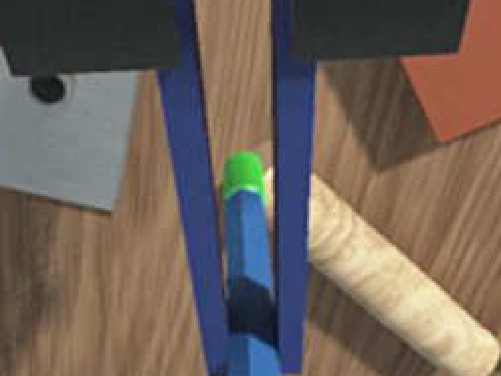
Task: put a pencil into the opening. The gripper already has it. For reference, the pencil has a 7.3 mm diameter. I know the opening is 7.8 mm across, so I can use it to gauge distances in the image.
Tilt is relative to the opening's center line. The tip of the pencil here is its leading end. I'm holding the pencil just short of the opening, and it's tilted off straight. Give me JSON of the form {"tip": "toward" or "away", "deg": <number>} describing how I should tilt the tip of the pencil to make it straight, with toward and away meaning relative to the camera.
{"tip": "toward", "deg": 6}

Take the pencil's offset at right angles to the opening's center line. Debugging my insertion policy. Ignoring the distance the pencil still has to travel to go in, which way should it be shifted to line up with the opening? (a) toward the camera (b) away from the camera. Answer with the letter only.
b

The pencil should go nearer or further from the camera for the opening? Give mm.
Further, 16.6 mm.

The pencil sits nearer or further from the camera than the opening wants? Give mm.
Nearer, 16.6 mm.

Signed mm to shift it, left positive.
40.9 mm

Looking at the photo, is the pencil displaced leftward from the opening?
No

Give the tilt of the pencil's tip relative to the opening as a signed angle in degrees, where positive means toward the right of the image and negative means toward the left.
-2°

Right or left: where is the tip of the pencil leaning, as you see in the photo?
left
